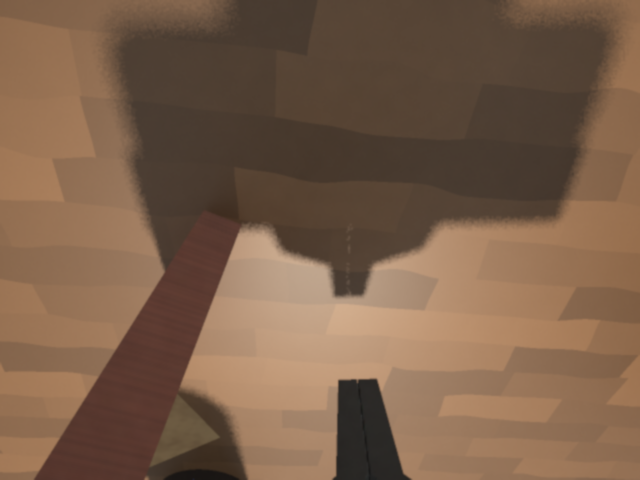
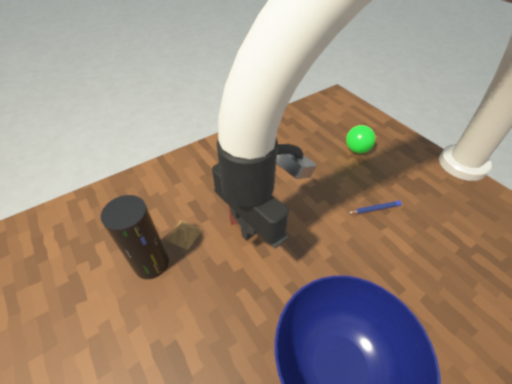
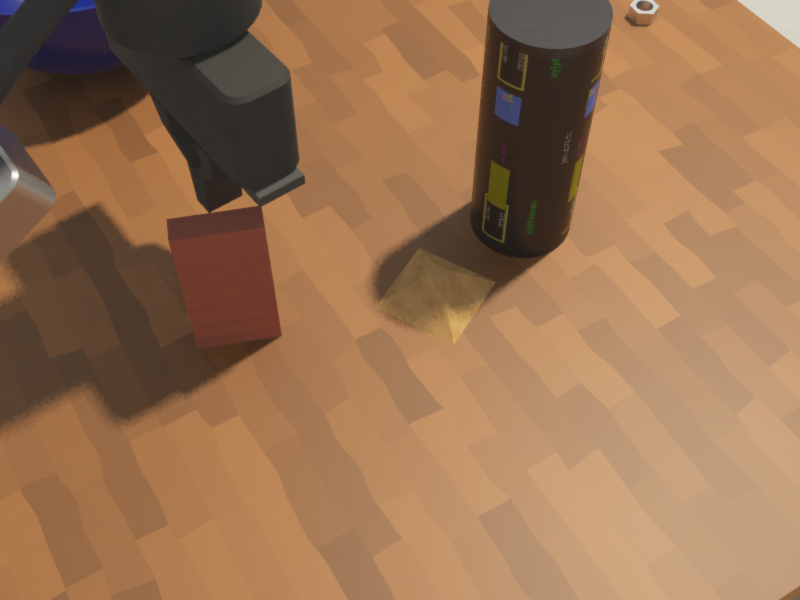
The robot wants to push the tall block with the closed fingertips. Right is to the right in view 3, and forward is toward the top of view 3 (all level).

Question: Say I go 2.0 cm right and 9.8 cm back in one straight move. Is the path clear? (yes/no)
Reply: no
